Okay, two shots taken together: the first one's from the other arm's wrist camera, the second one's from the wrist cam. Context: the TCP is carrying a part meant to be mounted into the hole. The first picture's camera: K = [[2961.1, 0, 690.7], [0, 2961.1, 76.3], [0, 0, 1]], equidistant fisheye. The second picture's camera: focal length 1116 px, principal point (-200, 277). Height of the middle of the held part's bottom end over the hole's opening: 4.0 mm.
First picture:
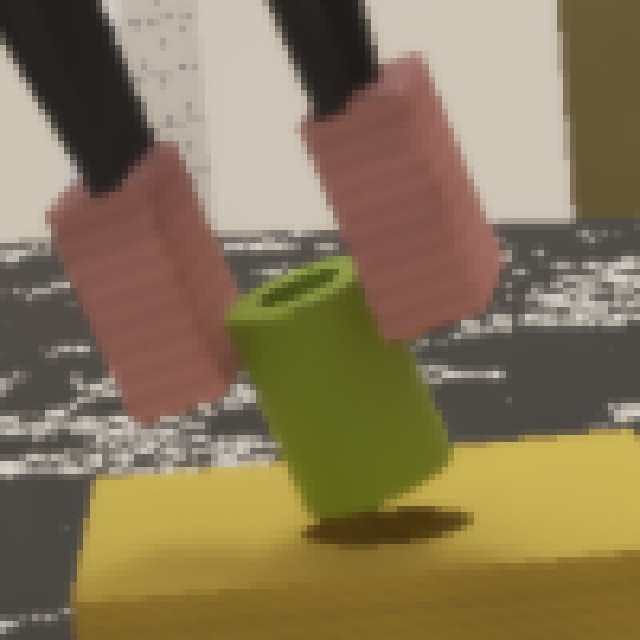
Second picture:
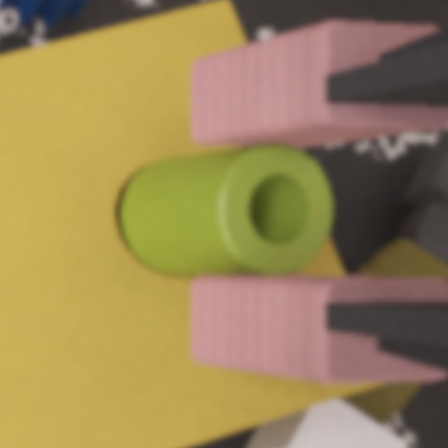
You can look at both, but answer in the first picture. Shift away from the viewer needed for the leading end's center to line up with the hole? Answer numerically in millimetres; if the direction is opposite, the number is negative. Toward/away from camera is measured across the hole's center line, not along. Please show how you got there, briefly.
The first picture: leading end at (378, 480), hole at (387, 525)
The second picture: leading end at (173, 215), hole at (173, 218)
Let g be the gap along the axis, d the offset away from the first picture's camera, and s the offset to the right in the first picture
s ≈ -0.4 mm
In the first picture it looks 4.4 mm out along the axis: 0.98 g + 0.21 d = 4.4
In the second picture it looks 0.2 mm out along the axis: 0.49 g - 0.82 d + 0.3 s = 0.2
Solving: g = 4.1 mm, d = 2.0 mm
Final answer: -2.0
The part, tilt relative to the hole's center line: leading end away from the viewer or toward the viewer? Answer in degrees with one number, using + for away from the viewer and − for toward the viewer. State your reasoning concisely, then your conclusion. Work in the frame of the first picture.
If it were straight, the part would be seen about 79° from end-on
It's seen about 73° from end-on
Its rear end leans 79 - 73 = 6° toward the viewer, so its leading end points away from the viewer
Final answer: 6
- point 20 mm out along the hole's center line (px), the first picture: (369, 315)
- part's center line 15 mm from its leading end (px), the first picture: (319, 337)
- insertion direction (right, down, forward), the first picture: [0.07, 0.99, 0.07]
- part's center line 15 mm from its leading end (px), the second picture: (248, 211)
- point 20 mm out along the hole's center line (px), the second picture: (244, 167)
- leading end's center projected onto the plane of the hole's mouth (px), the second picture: (161, 224)
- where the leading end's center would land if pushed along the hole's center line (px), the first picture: (382, 521)
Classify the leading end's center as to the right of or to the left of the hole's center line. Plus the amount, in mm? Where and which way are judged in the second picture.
1.8 mm left
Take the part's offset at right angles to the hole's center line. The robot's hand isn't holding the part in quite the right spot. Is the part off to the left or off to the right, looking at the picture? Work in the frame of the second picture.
It's off to the left.
